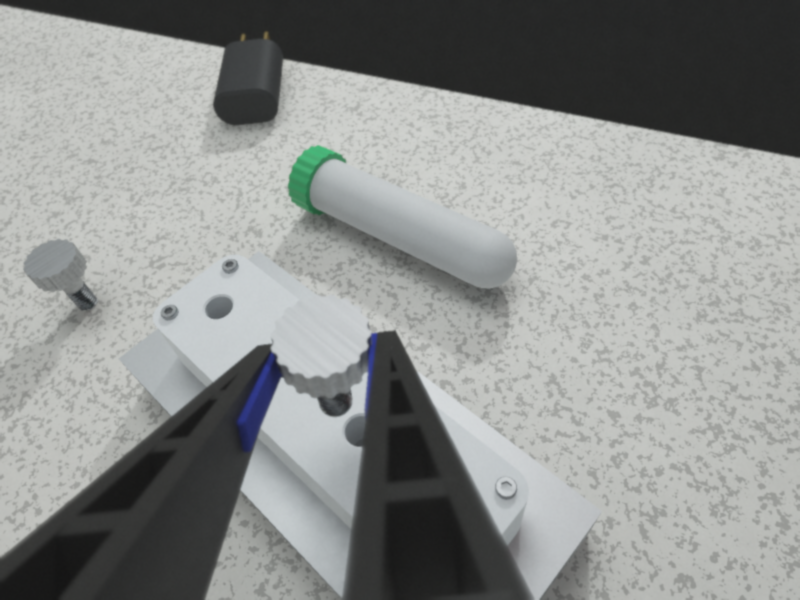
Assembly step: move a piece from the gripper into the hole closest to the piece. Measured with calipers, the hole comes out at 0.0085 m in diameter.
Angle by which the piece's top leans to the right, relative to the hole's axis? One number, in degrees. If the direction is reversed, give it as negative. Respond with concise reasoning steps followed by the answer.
Tip at x=336, y=402
20 mm back along its center line: x=325, y=356
If it were straight, that would be at x=319, y=357
The difference has a component of 6.0 px to the right
At about 5.0 px/mm, that's 6.0 / 5.0 = 1.2 mm
Its top leans asin(1.2 / 20) = 3° that way, so its tip points to the left
Answer: 3
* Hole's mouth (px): x=360, y=430
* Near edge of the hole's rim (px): x=365, y=445
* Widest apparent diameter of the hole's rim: 34 px
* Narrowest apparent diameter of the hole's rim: 30 px
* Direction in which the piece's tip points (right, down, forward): [0.02, 0.60, 0.80]
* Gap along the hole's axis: 17.4 mm
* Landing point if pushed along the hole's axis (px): x=347, y=433
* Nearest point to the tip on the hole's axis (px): x=350, y=398
